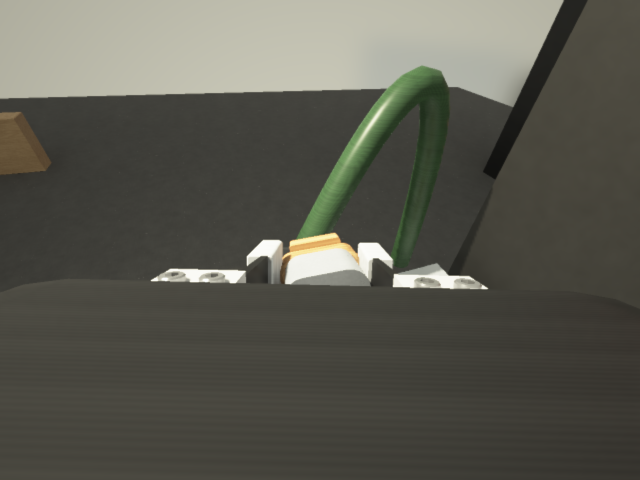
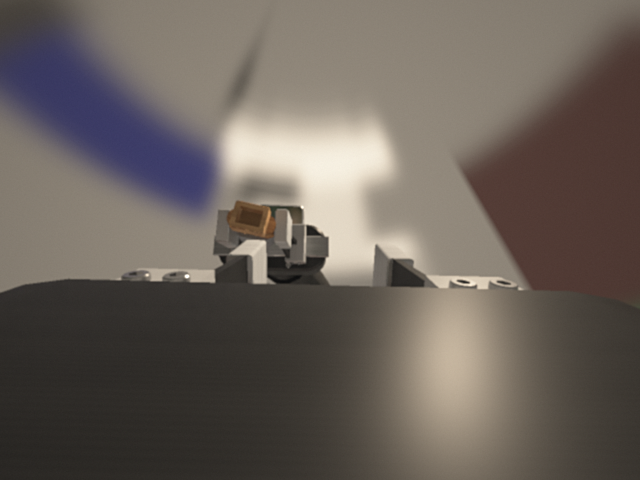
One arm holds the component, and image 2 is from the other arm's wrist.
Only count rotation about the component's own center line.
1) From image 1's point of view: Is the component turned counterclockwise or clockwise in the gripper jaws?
counterclockwise

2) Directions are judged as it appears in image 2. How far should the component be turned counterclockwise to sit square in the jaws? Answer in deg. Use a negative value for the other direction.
11

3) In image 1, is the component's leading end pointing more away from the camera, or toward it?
away
